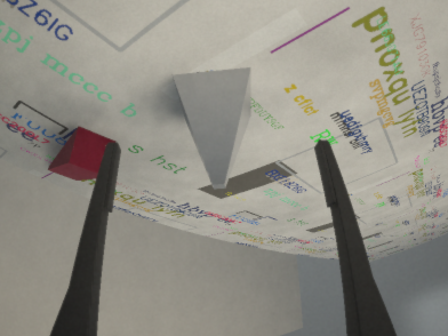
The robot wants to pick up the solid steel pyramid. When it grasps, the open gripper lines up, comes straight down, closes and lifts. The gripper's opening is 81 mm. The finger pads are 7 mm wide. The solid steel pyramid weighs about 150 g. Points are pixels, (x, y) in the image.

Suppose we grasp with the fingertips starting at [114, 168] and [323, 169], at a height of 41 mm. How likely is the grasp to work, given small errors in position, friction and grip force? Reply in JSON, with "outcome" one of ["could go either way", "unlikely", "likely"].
{"outcome": "could go either way"}
